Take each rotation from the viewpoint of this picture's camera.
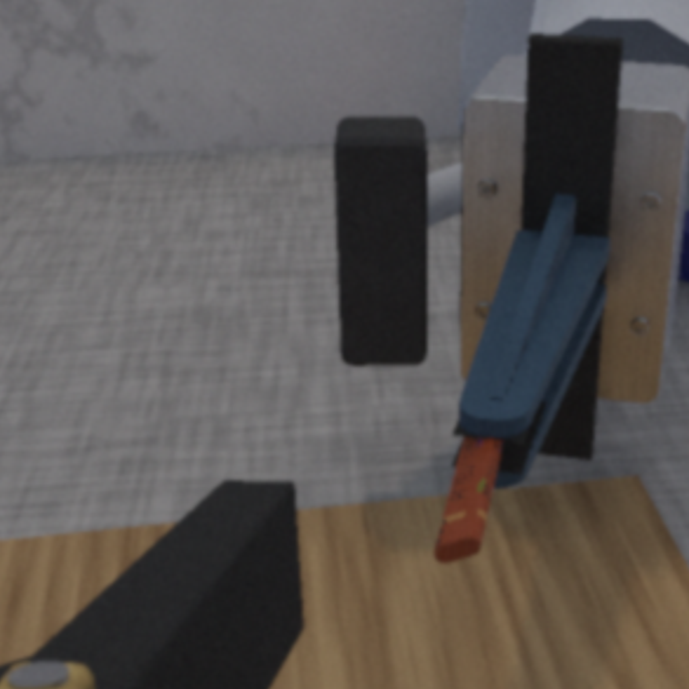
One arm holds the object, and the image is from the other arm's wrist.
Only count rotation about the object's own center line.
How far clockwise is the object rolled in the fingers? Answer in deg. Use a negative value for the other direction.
-24
